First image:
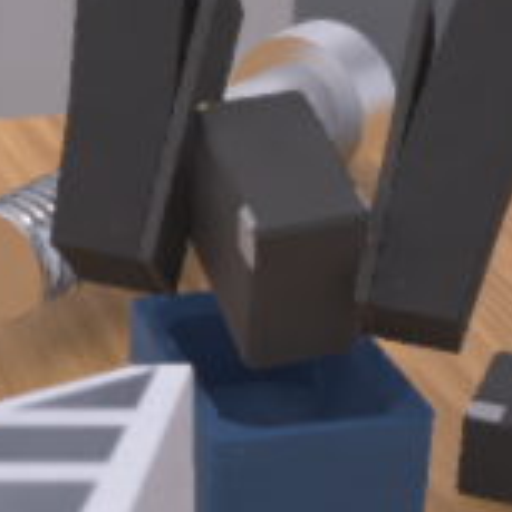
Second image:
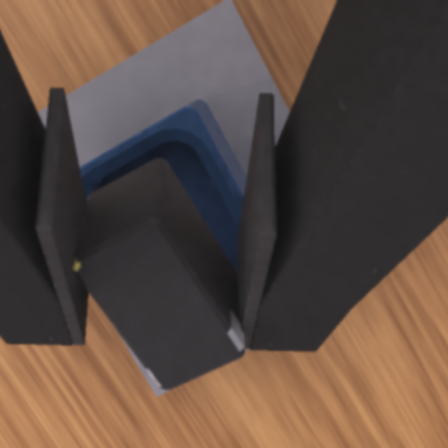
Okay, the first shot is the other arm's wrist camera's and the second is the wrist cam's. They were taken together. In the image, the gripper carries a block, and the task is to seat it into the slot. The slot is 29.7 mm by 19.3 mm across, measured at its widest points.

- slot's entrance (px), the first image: [275, 351]
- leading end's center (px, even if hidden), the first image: [271, 294]
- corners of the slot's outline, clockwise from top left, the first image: [159, 304], [310, 290], [403, 403], [235, 423]
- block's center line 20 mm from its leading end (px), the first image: [279, 156]
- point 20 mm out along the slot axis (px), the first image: [286, 189]
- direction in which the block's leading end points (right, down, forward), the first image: [-0.06, 0.80, 0.60]
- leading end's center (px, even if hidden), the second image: [165, 239]
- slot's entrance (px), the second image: [177, 247]
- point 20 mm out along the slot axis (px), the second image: [166, 276]
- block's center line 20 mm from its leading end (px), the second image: [160, 312]
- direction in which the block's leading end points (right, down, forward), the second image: [0.02, -0.54, 0.84]
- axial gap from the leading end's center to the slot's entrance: 6 mm
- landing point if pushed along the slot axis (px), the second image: [169, 232]
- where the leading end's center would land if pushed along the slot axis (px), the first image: [268, 341]
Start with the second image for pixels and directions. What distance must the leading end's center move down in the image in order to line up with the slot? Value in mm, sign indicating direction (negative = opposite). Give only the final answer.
2
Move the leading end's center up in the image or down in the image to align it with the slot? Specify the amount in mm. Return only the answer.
down, 2 mm
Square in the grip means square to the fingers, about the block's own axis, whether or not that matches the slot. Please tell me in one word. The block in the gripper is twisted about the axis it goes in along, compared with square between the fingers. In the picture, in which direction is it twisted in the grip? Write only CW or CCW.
CCW
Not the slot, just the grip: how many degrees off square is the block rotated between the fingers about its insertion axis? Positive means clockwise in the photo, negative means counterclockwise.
-31°
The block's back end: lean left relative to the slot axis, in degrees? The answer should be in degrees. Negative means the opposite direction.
-2
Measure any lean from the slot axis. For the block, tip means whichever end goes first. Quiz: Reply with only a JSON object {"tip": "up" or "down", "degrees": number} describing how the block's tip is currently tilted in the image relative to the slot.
{"tip": "up", "degrees": 17}
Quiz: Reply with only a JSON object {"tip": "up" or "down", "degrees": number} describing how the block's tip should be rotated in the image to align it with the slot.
{"tip": "down", "degrees": 17}
